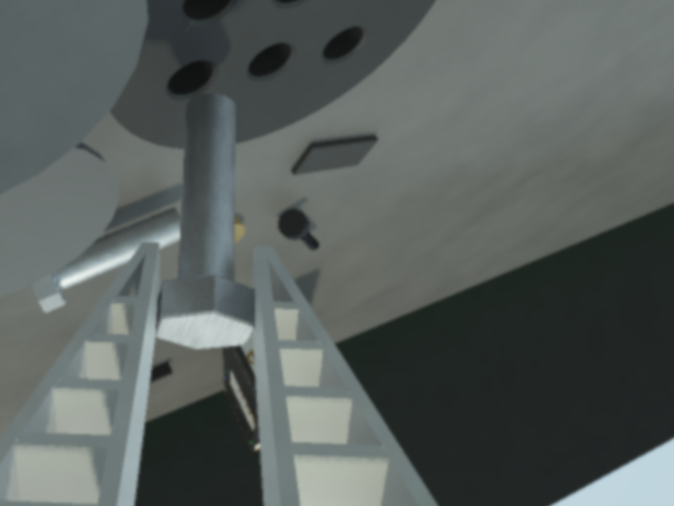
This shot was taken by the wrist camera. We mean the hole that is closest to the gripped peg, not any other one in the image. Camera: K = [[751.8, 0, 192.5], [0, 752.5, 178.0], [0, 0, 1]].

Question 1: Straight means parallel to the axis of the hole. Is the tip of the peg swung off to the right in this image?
Yes.

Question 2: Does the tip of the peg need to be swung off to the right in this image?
No.

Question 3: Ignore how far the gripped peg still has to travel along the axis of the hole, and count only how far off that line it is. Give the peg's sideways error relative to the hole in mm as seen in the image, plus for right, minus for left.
+1 mm

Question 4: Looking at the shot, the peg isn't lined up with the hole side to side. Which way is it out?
Right

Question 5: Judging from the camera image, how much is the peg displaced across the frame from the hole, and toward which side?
1 mm toward the right

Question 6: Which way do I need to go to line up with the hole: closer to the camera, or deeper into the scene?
Deeper into the scene.

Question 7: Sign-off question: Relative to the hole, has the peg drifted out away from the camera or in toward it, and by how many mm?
In toward the camera, 2 mm

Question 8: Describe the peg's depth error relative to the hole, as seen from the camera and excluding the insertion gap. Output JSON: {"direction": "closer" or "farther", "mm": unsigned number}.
{"direction": "closer", "mm": 2}

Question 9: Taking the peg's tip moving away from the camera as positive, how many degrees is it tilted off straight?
9°

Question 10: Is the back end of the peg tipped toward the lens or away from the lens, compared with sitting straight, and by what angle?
Toward the lens, 9°

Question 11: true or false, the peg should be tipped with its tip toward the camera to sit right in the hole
true
